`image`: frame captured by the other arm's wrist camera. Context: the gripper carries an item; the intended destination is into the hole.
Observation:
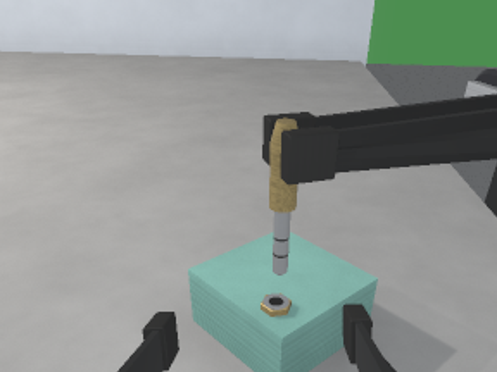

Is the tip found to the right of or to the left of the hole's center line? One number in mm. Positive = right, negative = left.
1.1
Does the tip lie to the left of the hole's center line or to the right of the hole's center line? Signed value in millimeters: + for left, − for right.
-1.1
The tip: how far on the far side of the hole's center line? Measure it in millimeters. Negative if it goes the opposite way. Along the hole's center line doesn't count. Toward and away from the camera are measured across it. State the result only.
0.5
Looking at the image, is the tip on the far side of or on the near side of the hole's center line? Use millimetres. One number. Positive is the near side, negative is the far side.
-0.5
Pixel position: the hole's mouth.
(276, 301)
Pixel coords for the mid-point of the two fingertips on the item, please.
(274, 149)
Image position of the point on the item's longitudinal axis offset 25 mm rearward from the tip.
(282, 218)
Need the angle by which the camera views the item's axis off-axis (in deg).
56
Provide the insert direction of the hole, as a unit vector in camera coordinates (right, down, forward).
[-0.03, 0.81, 0.59]
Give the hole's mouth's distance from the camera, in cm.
19.7 cm
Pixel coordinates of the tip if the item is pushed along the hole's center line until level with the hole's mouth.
(278, 300)
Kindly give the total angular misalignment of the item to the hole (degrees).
0
